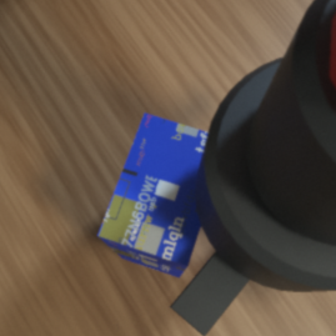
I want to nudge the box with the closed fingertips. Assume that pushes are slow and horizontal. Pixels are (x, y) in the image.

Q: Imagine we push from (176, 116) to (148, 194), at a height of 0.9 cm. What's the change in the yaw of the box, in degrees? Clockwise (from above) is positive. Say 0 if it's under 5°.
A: -39

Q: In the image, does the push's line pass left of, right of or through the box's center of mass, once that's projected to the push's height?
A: Left of it

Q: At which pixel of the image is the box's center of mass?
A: (165, 210)

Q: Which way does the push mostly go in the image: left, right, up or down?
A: down
